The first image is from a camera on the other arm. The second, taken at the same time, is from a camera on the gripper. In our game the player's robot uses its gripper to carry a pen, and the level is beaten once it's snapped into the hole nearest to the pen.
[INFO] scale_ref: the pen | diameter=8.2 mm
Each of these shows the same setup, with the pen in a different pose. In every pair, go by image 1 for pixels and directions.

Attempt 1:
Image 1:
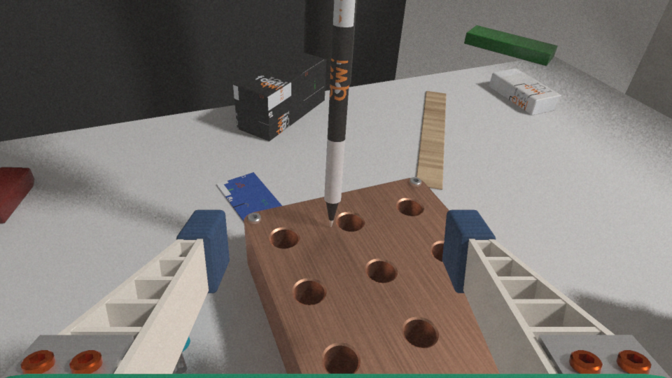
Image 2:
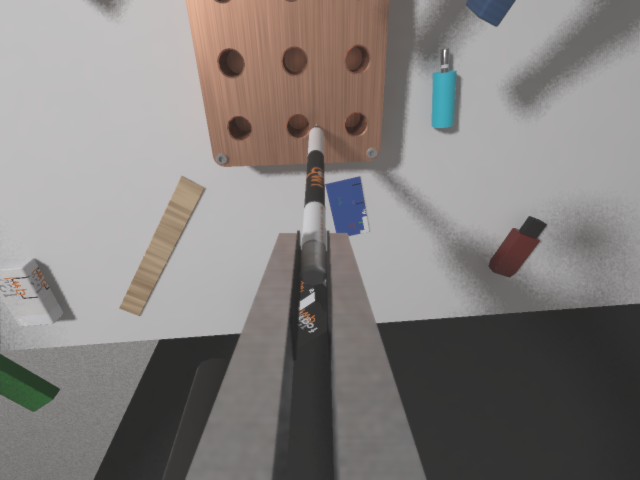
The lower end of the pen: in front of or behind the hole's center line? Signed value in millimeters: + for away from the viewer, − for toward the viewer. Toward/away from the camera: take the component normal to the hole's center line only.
-5.7
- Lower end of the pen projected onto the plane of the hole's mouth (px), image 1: [330, 227]
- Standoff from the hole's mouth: 1.0 mm

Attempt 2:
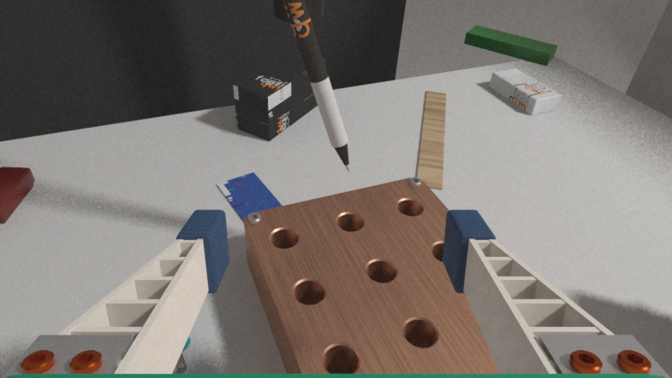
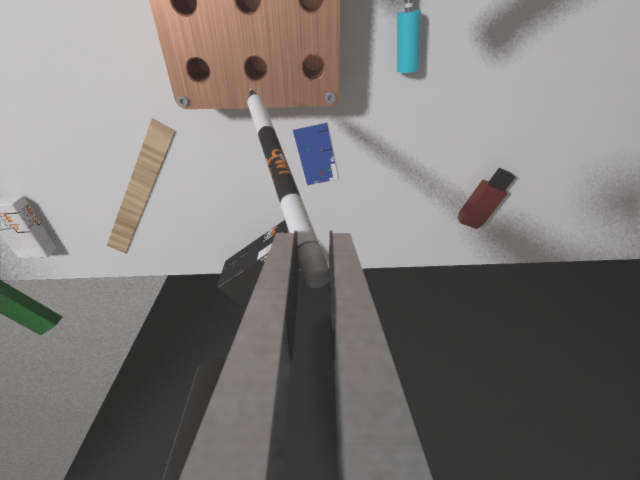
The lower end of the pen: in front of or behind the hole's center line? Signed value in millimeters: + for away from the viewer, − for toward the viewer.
3.3
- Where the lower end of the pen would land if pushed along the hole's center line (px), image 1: [344, 216]
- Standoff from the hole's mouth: 29.5 mm

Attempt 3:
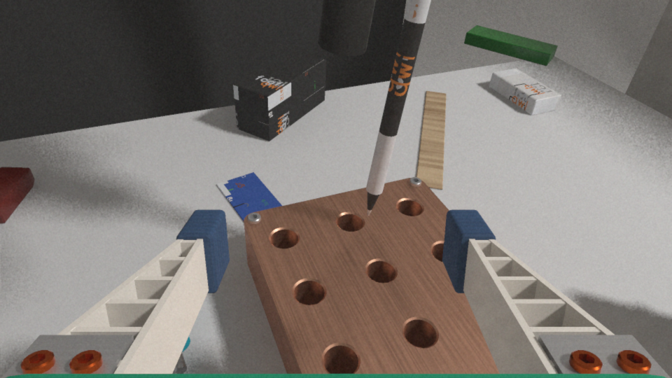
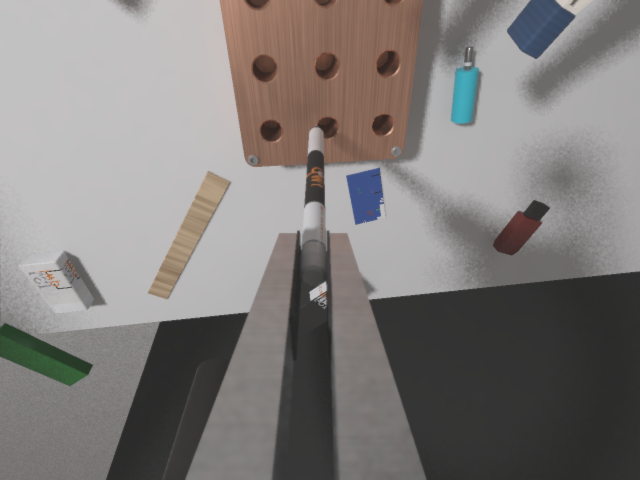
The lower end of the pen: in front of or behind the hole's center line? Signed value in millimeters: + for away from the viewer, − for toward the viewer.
-0.4
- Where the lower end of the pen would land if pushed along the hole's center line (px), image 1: [367, 224]
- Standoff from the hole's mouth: 6.2 mm

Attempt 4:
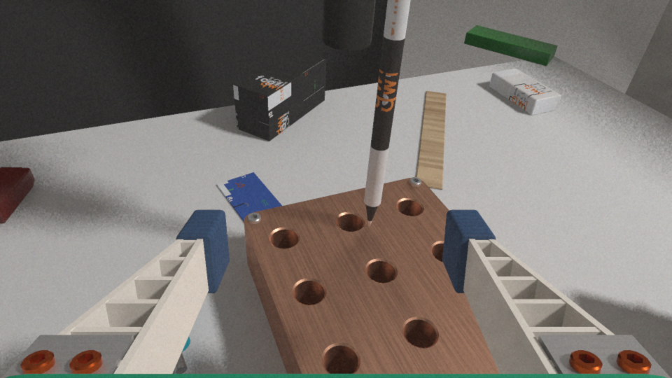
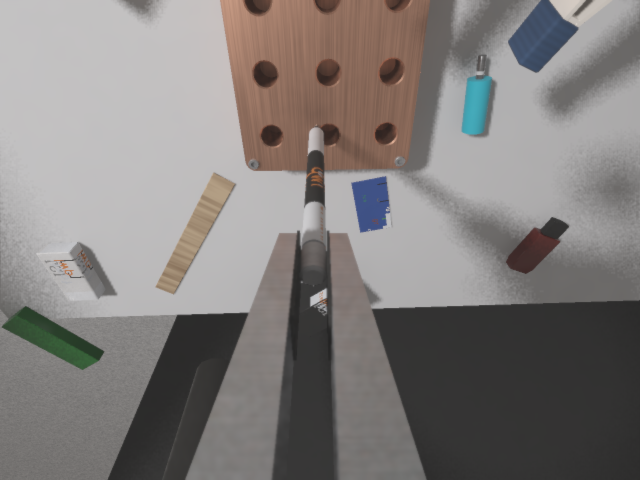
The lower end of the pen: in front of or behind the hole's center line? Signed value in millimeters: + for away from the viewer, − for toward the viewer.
-2.5
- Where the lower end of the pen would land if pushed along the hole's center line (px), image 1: [368, 227]
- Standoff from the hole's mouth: 1.1 mm

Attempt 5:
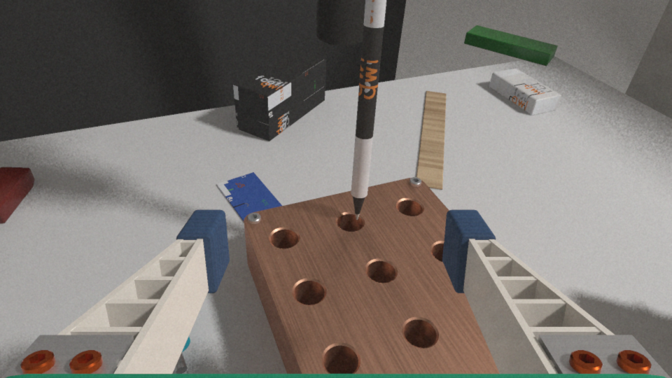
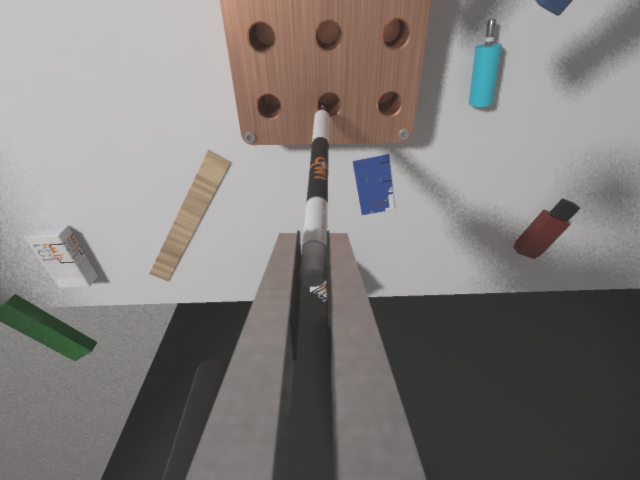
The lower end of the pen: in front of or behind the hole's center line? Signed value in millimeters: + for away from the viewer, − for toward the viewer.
1.9
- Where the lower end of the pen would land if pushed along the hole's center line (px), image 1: [356, 219]
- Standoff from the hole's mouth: 0.2 mm
